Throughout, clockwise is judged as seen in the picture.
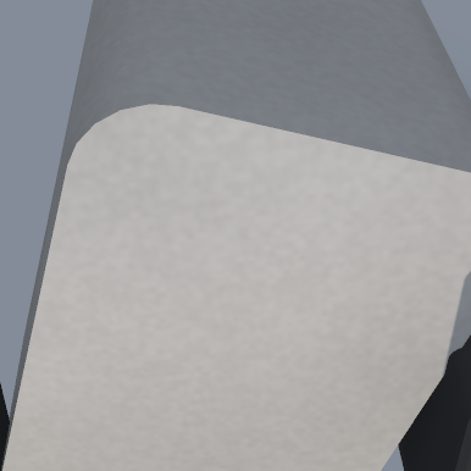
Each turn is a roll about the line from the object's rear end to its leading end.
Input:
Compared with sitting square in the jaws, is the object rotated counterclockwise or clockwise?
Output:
clockwise
